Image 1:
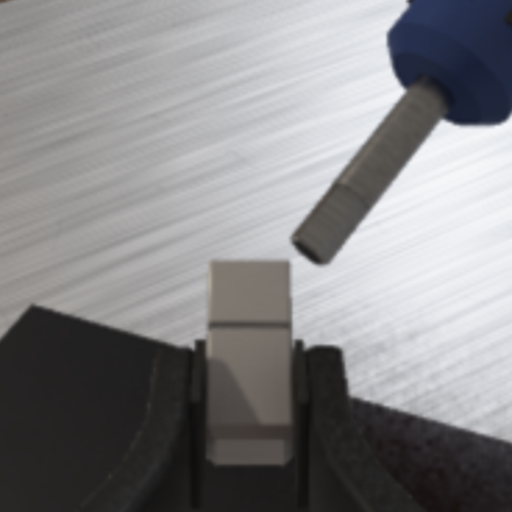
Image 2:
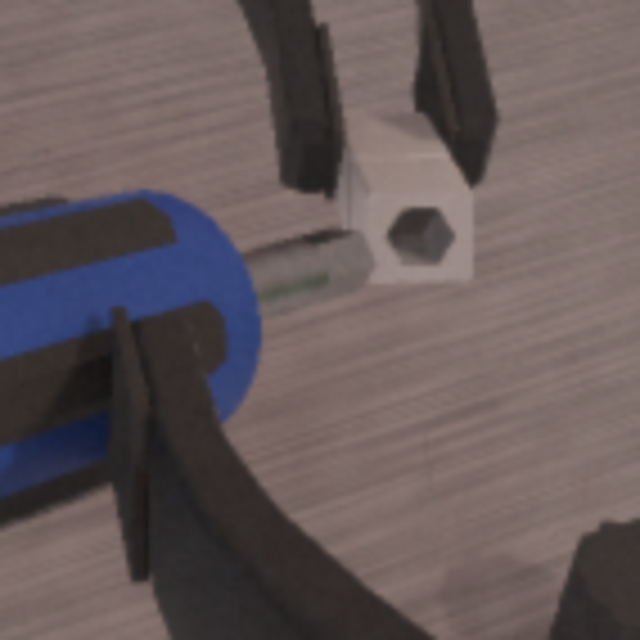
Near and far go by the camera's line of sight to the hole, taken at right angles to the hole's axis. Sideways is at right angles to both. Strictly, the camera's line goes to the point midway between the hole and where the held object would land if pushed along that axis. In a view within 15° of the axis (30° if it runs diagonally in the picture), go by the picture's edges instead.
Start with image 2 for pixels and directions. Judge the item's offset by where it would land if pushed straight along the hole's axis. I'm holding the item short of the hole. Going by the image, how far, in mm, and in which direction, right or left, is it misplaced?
7.4 mm, left
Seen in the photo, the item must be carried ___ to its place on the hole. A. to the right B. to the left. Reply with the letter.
A
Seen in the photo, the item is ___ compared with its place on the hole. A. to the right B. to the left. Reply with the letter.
B
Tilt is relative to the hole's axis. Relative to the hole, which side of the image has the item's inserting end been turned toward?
Right
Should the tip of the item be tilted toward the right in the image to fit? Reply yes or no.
no
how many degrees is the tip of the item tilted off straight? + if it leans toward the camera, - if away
-28.9°
